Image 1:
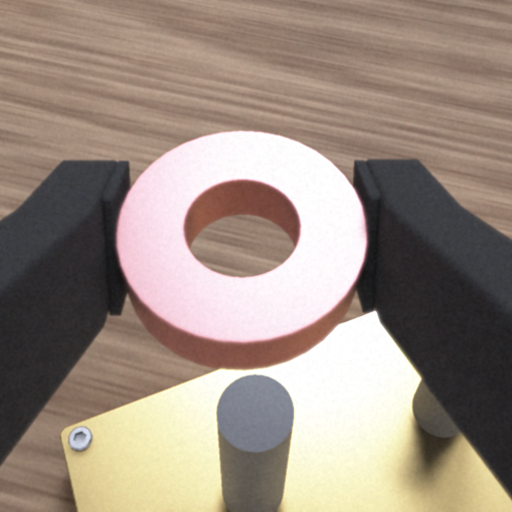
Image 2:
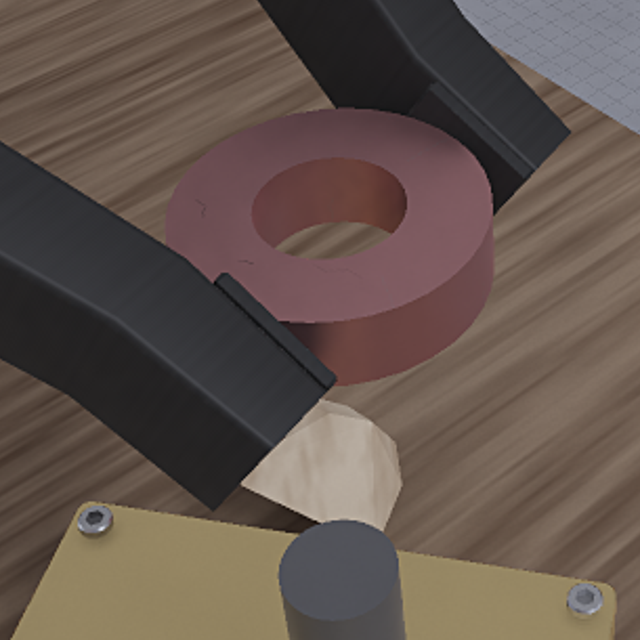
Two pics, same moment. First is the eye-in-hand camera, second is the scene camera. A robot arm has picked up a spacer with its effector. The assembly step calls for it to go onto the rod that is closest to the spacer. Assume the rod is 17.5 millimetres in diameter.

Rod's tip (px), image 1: (255, 411)
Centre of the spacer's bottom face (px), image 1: (242, 260)
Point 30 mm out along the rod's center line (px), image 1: (257, 354)
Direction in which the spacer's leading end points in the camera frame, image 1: [-0.04, 0.64, 0.77]
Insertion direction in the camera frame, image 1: [-0.04, 0.64, 0.77]
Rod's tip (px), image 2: (338, 568)
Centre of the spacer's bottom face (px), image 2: (336, 271)
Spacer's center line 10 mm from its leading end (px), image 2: (329, 209)
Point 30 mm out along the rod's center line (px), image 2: (319, 430)
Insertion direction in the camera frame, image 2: [0.02, 0.79, 0.62]
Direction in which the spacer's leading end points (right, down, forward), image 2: [0.02, 0.79, 0.62]
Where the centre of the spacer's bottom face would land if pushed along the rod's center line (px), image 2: (370, 566)
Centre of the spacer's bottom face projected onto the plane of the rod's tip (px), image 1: (242, 395)
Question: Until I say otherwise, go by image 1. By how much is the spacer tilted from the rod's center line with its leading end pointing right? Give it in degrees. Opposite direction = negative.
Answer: 0
